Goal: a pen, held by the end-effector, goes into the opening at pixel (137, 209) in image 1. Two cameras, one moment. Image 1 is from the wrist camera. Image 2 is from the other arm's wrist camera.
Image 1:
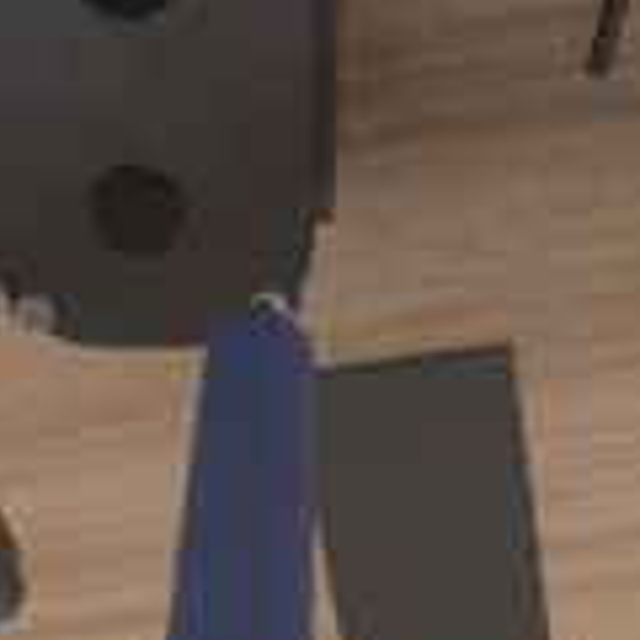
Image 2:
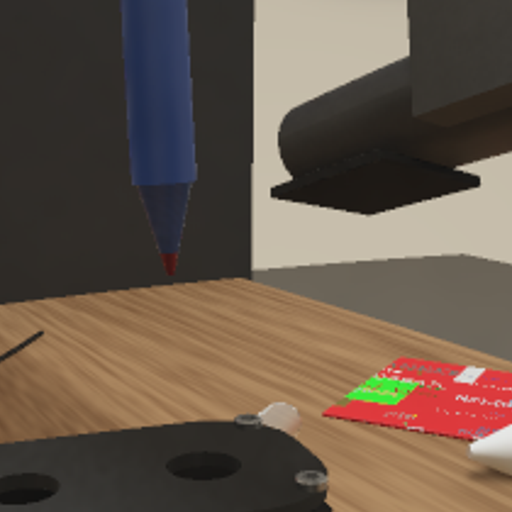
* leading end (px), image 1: [264, 301]
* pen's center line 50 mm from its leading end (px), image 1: [247, 536]
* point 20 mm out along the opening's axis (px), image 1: [115, 278]
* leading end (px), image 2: [170, 275]
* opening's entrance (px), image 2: [203, 465]
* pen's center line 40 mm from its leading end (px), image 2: [155, 32]
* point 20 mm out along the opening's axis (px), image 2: [201, 340]
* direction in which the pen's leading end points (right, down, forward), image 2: [0.05, 0.95, 0.32]
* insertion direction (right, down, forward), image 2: [-0.01, 0.95, 0.32]
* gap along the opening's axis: 27.4 mm
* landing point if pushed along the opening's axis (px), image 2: [174, 432]
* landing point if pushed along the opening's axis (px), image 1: [276, 203]

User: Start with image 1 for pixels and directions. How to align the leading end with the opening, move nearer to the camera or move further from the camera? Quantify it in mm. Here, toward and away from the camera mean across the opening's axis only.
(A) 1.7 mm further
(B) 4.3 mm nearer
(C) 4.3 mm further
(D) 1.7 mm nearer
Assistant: C

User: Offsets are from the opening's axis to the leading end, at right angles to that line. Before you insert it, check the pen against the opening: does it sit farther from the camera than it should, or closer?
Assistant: Closer

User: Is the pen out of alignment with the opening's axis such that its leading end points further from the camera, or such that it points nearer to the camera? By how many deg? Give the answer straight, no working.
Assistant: further, 3°

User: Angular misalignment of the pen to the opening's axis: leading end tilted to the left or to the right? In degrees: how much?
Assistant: left, 1°

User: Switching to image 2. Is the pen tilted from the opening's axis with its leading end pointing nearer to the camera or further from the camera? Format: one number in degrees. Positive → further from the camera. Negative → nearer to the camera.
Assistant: -1
